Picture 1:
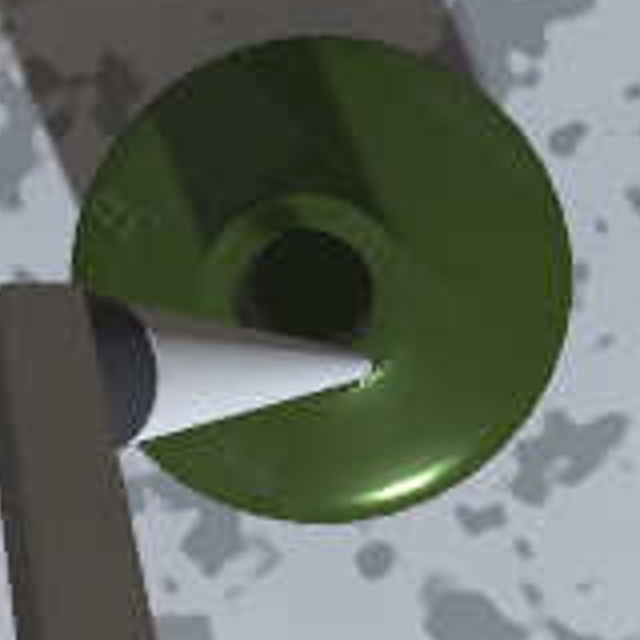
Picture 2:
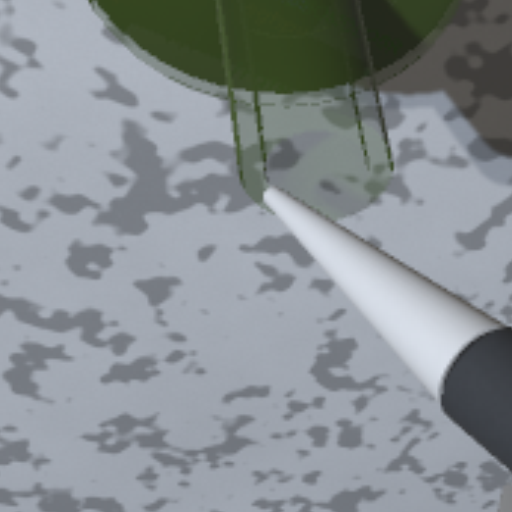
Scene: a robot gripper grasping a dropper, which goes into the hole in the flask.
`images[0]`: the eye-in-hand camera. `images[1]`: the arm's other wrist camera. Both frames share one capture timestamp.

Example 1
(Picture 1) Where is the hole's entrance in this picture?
[302, 297]
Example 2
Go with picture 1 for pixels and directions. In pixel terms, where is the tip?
[360, 365]
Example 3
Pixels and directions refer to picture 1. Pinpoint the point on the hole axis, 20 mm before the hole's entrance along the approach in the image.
[295, 308]
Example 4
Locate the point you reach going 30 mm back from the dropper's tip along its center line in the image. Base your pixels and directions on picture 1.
[139, 372]
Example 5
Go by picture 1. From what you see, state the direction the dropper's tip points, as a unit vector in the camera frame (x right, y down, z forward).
[0.73, 0.00, 0.69]
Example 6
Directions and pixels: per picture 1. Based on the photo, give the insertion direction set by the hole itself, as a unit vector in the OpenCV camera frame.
[0.25, -0.05, 0.97]
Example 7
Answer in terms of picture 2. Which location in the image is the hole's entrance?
[317, 169]
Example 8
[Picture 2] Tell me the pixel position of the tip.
[271, 194]
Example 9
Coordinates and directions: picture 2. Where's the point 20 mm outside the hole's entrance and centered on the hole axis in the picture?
[339, 294]
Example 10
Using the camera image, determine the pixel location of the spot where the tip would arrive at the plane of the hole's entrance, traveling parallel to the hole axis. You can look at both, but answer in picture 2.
[263, 145]
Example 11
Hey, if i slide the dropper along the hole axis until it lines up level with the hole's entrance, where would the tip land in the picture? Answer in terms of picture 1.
[360, 358]
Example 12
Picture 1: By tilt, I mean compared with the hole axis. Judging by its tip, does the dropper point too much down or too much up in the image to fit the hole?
down
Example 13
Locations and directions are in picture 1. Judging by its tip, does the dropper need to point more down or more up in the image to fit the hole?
up
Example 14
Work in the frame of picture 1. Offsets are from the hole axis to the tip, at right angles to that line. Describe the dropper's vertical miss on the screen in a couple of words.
Too far down
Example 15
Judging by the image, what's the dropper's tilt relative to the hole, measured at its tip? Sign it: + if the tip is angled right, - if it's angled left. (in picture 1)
32°
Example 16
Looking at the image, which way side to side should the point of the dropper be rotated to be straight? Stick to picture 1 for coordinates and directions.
Left
